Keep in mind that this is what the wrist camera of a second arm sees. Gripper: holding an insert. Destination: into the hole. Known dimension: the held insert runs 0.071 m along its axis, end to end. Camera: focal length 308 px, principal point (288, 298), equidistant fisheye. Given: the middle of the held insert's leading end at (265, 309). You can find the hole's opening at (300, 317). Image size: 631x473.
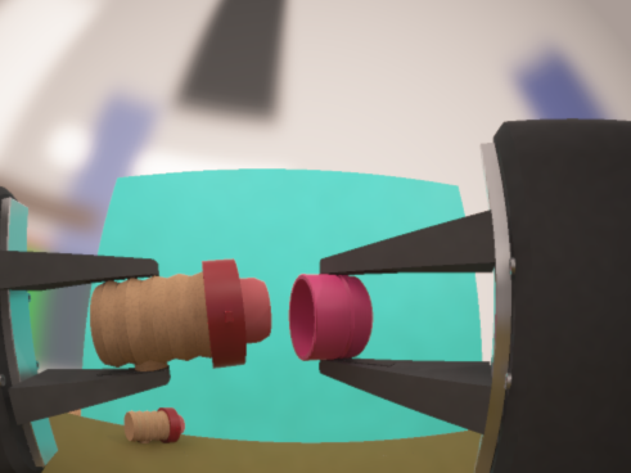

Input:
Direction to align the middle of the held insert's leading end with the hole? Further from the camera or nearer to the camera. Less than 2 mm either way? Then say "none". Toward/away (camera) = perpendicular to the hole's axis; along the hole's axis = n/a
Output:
Nearer
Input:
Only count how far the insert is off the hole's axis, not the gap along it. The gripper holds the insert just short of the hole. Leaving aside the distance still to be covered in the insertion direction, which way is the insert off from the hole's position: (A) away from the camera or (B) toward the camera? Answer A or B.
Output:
A
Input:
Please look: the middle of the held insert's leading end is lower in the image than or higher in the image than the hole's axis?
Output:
Higher
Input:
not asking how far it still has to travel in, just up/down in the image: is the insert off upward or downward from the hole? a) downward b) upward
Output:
b
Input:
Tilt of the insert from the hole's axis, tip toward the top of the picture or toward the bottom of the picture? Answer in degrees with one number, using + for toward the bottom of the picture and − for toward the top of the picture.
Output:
-5
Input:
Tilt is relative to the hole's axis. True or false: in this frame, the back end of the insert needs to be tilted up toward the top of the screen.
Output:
True
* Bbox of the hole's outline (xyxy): [289, 278, 314, 356]
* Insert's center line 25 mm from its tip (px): (207, 314)
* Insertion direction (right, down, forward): [0.96, 0.00, 0.28]
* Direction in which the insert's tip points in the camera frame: [0.96, -0.09, 0.28]
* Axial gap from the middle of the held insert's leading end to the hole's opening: 11 mm
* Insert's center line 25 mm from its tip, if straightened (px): (207, 309)
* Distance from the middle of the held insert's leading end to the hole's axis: 16 mm
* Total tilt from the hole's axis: 5°
